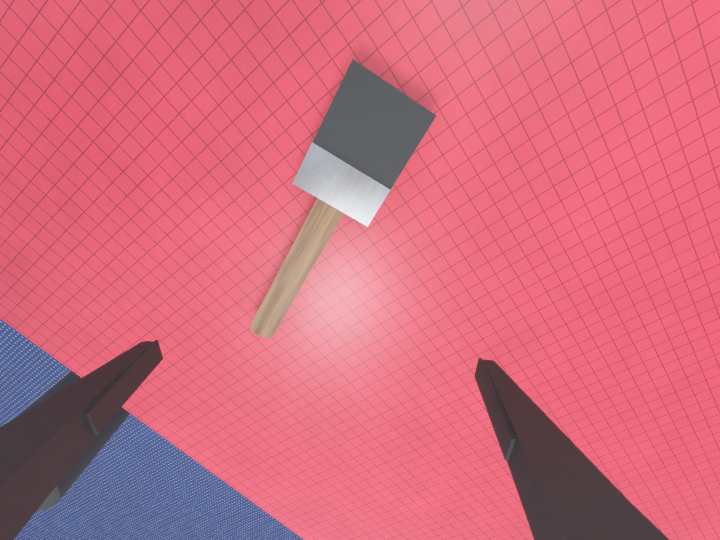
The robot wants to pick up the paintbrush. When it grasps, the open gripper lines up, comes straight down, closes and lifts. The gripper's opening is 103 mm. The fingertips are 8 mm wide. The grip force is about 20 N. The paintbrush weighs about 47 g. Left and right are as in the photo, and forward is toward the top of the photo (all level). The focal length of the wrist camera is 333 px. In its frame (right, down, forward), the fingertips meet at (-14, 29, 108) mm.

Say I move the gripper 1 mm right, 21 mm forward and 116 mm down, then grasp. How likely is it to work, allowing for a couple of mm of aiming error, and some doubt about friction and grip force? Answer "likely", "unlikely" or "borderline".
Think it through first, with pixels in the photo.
Open fingertips: (263, 200) and (431, 207)
Their height above the table: 7 mm
Way in: clear.
The fingers overlap it by 6 mm from their tips.
Width at the pads: 42 mm
Once gripped, the pads press on it about 25° from head-on.
Weight: about 47 g
Center of mass: (332, 202), 7 mm horizontally from the middle of where it's gripped
The pads can hold that.
Answer: likely
